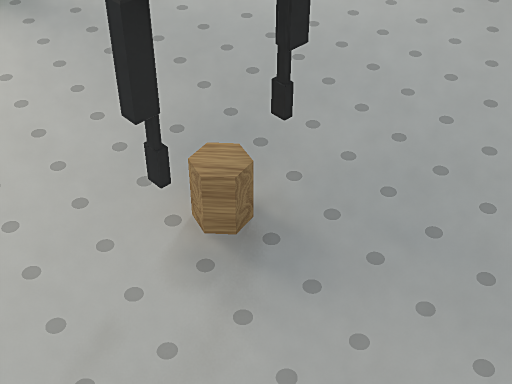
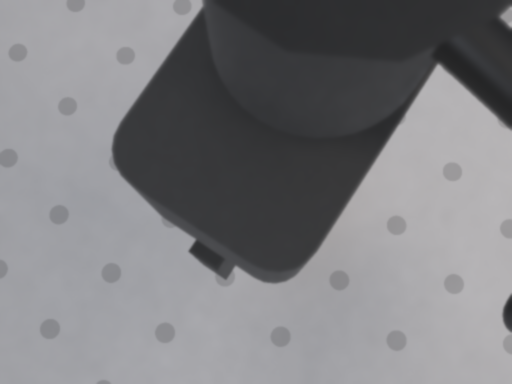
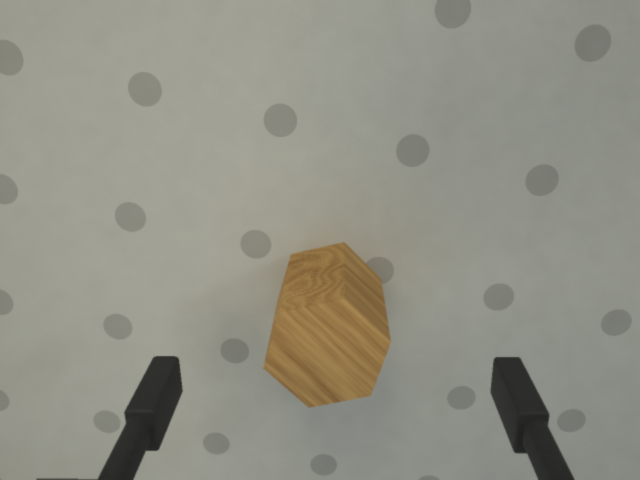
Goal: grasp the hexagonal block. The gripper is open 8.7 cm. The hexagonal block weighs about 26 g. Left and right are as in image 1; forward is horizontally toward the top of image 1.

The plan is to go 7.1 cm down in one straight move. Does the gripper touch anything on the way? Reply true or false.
true
